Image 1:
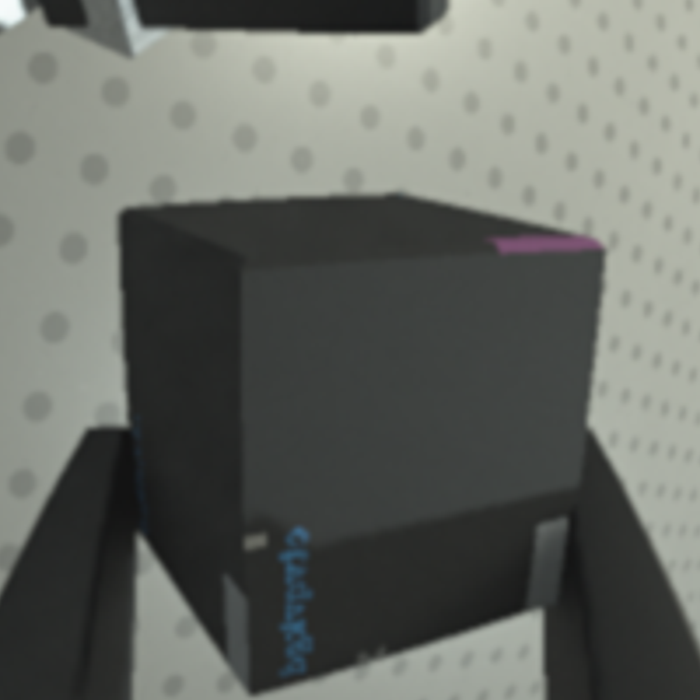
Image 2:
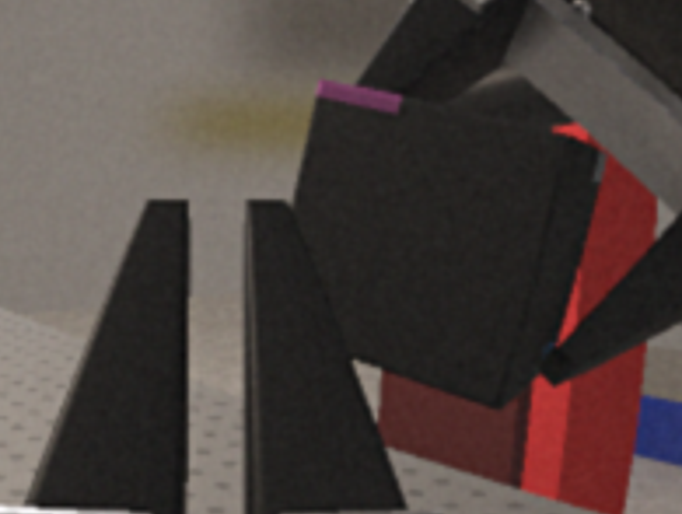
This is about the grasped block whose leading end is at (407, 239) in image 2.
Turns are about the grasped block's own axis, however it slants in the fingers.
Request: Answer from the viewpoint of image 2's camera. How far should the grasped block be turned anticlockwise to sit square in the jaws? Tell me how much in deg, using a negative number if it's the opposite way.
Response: -28
